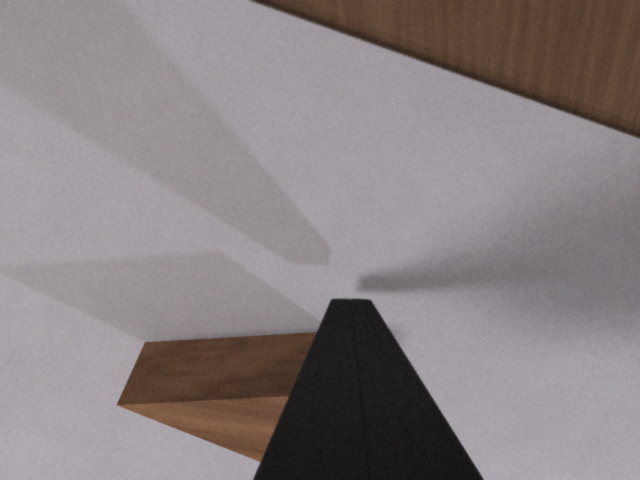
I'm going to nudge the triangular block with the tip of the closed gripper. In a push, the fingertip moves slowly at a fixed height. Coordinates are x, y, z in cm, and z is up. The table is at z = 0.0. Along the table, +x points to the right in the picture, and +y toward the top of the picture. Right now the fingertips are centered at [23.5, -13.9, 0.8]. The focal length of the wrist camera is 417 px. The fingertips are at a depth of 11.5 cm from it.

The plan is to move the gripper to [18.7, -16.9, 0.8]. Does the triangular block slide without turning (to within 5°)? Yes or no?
No

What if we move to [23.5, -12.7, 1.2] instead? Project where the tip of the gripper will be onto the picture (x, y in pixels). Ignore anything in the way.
[353, 278]

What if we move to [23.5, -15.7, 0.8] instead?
[347, 347]

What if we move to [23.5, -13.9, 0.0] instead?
[348, 286]

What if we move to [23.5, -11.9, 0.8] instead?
[353, 245]

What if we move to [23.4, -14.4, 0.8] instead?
[342, 316]
